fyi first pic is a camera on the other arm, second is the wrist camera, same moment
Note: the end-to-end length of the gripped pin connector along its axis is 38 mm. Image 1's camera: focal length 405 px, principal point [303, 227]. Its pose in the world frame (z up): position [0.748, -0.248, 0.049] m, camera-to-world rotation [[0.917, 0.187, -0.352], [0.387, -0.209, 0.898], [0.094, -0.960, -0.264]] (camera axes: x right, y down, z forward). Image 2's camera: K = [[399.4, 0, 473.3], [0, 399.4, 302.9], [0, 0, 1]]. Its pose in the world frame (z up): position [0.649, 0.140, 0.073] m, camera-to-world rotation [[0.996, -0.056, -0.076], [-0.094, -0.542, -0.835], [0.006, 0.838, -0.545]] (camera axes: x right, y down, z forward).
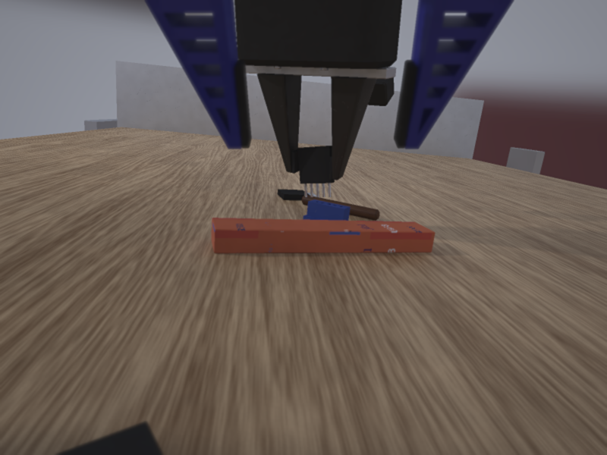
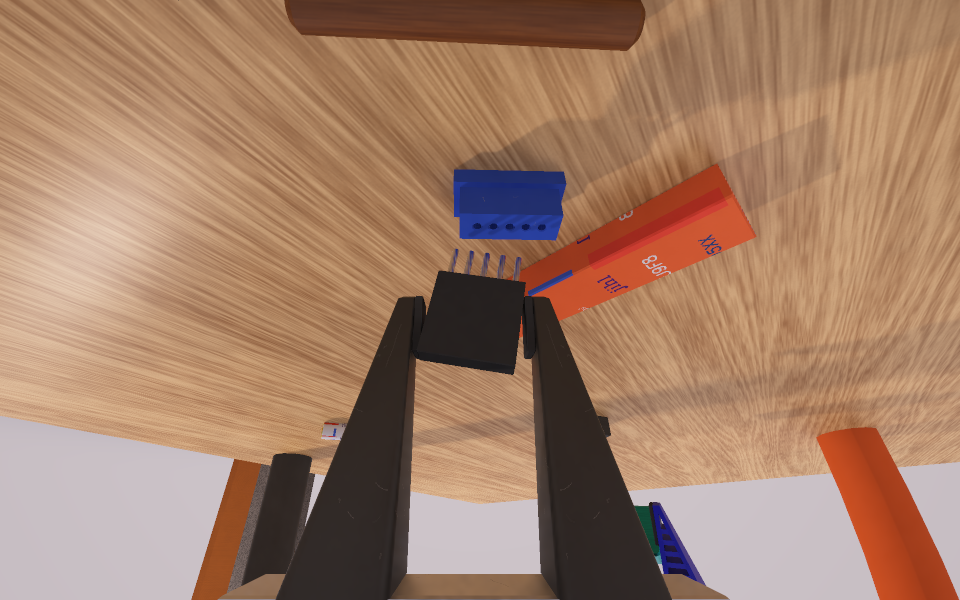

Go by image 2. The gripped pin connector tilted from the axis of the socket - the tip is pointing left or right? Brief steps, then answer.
Tip at [487, 254]
30 mm back along its center line: [470, 336]
If it were straight, that would be at [489, 337]
The difference has a component of 18.8 px left
At about 3.57 px/mm, that's 18.8 / 3.57 = 5.3 mm
Its tail end leans asin(5.3 / 30) = 10° that way, so its tip points right
Final answer: right

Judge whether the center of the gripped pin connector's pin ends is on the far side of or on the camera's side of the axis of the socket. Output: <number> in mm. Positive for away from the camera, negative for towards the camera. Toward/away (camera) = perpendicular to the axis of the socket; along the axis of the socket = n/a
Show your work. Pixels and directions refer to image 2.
Image 2: tip at [487, 254], socket at [509, 227]
Image 1: tip at [317, 197], socket at [329, 204]
Let g be the gap along the axis, d the offset away from image 2's camera, and s the offset to the right in image 2
s ≈ -7.5 mm
In image 2 it looks 7.9 mm out along the axis: 0.72 g + 0.69 d + 0.03 s = 7.9
In image 1 it looks 4.4 mm out along the axis: 0.98 g - 0.19 d - 0.06 s = 4.4
Solving: g = 5.3 mm, d = 6.3 mm
Final answer: 6.3
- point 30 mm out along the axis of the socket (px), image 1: [333, 165]
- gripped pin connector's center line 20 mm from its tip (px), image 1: [316, 171]
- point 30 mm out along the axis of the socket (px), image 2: [515, 308]
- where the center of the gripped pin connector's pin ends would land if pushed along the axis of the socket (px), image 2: [486, 242]
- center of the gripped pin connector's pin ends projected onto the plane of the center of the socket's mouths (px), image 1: [317, 203]

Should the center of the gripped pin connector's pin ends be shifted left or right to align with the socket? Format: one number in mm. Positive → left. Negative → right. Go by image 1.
-9.2

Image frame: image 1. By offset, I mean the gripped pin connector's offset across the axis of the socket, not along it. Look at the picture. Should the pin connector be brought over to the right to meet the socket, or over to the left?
right
